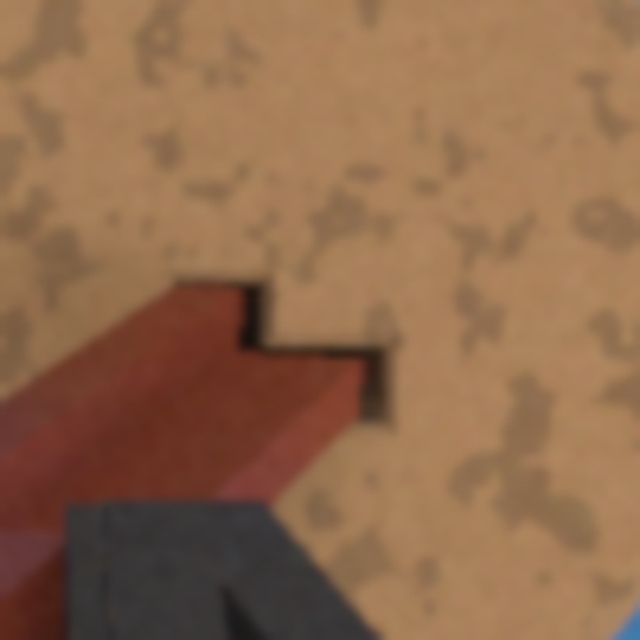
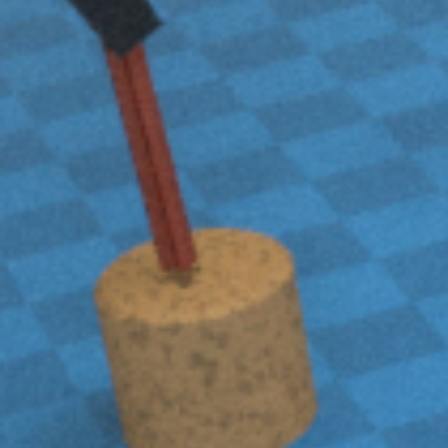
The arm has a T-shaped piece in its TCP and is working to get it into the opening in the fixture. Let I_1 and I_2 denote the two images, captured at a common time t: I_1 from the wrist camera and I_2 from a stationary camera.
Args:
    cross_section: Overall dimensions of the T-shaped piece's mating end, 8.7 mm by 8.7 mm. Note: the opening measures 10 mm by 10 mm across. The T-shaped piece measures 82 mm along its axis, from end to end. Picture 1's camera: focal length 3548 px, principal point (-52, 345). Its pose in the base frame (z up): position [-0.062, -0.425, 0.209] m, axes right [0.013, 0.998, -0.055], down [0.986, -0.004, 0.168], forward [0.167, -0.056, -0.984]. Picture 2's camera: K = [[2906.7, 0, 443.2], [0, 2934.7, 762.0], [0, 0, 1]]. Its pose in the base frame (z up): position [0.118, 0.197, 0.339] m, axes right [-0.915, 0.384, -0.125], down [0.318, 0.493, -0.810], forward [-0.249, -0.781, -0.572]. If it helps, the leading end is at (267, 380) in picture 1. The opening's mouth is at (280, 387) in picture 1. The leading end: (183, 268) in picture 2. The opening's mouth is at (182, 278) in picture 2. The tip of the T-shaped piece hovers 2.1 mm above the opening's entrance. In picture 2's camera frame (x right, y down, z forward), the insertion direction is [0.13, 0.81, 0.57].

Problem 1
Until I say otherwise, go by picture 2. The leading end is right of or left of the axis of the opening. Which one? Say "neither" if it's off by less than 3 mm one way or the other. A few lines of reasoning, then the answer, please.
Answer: Leading end at (183, 268), opening at (182, 278)
Gap along the axis ≈ 2.1 mm
Pushed straight in, it lands at (184, 276)
Its miss has a component of 2.2 px right
Scale that way ≈ 4.24 px/mm
Offset = 2.2 / 4.24 = 0.5 mm
Final answer: neither

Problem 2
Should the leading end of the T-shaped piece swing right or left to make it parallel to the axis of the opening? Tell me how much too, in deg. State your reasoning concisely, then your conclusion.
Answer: Leading end at (183, 268)
30 mm back along its center line: (150, 142)
If it were straight, that would be at (160, 148)
The difference has a component of 8.2 px left
At about 4.33 px/mm, that's 8.2 / 4.33 = 1.9 mm
Its tail end leans asin(1.9 / 30) = 4° that way, so its leading end points right
Final answer: Left, 4°

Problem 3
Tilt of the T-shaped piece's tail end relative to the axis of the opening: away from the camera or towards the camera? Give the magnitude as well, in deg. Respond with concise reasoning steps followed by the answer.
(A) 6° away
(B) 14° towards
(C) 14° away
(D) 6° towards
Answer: If it were straight, the T-shaped piece would be seen about 65° from end-on
It's seen about 79° from end-on
Its tail end leans 79 - 65 = 14° away from the camera, so its leading end points towards the camera
Final answer: C
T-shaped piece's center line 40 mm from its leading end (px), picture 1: (34, 582)
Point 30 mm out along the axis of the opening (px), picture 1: (309, 527)
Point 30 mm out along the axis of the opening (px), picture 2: (159, 159)
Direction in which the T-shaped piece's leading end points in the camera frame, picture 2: [0.22, 0.90, 0.37]
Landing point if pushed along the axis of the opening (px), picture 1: (266, 372)
